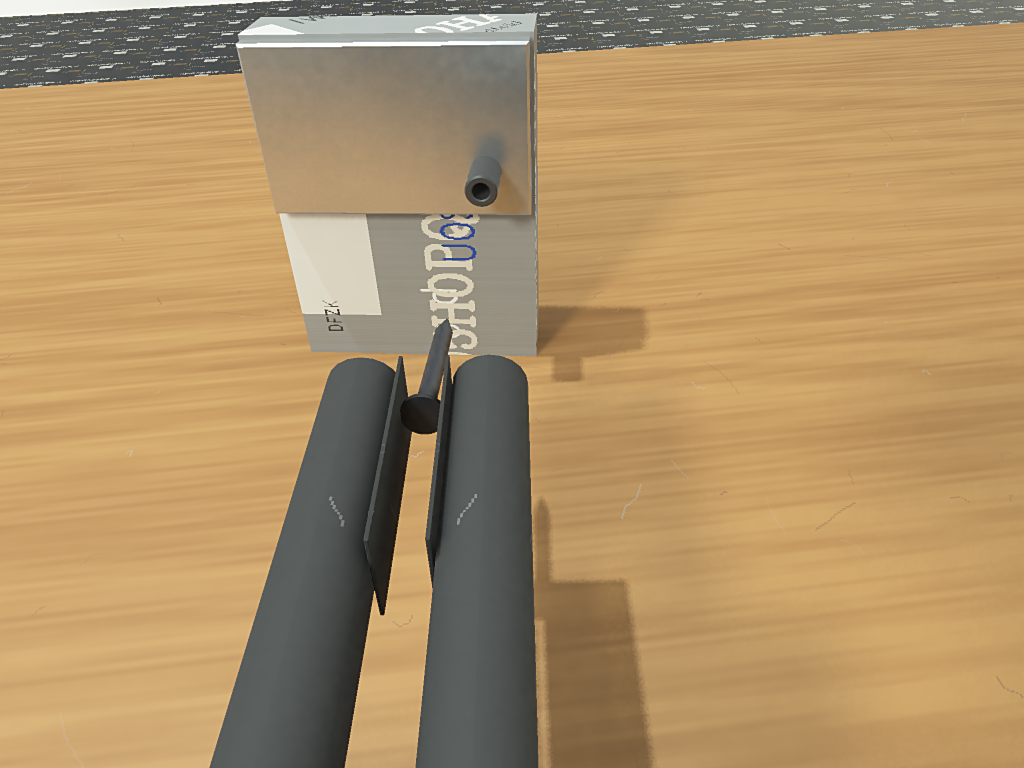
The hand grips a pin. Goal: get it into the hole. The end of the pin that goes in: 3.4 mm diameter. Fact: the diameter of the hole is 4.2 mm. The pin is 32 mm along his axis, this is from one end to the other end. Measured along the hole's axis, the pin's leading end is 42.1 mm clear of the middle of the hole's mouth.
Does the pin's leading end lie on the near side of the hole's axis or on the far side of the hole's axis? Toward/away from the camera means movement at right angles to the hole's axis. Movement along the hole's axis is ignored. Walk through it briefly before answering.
Tip at [447, 319], hole at [480, 192]
Gap along the axis ≈ 42.1 mm
Pushed straight in, it lands at [470, 221]
Its miss has a component of 30.4 px to the far side
Scale that way ≈ 3.88 px/mm
Offset = 30.4 / 3.88 = 7.8 mm
Final answer: far side

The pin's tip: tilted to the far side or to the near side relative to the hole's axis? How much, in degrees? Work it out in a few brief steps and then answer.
If it were straight, the pin would be seen about 35° from end-on
It's seen about 30° from end-on
Its rear end leans 35 - 30 = 5° to the near side, so its tip points to the far side
Final answer: far side, 5°
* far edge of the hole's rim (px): [478, 200]
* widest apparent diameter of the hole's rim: 18 px
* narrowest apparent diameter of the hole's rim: 17 px
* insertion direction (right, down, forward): [0.07, -0.62, 0.78]
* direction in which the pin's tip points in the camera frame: [0.06, -0.54, 0.84]
